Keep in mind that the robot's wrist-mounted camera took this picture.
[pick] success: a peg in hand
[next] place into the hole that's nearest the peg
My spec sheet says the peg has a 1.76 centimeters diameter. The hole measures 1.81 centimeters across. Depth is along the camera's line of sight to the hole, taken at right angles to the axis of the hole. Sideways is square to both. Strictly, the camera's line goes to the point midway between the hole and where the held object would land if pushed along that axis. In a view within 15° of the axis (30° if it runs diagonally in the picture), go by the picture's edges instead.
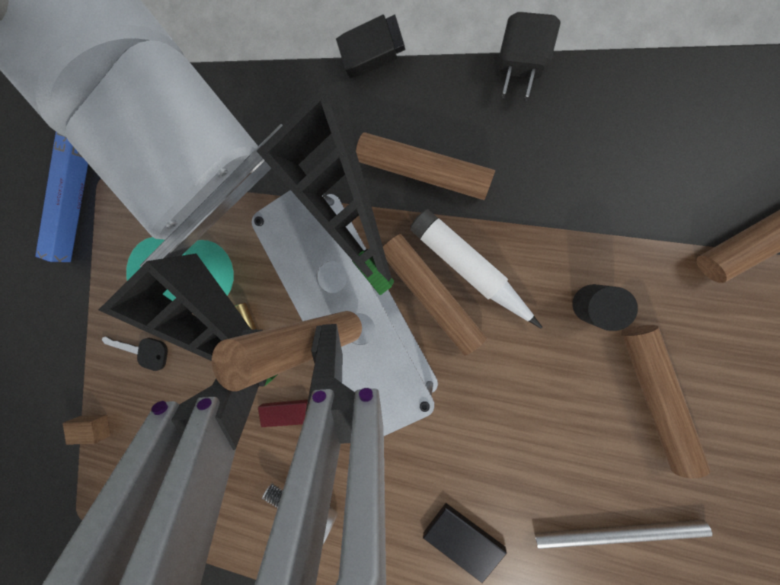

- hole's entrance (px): (359, 329)
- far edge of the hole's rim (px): (346, 336)
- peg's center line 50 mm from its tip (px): (291, 345)
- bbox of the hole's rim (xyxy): [344, 313, 375, 345]
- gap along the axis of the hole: 5 mm
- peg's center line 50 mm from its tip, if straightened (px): (311, 346)
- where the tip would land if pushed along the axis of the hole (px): (350, 325)
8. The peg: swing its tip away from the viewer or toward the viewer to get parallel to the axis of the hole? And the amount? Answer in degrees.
away, 9°
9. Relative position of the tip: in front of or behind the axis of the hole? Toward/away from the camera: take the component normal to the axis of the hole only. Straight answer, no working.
behind
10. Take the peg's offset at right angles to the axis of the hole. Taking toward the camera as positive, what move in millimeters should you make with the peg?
4 mm
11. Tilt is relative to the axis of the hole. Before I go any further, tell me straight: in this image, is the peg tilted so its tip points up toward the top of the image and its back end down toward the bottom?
No
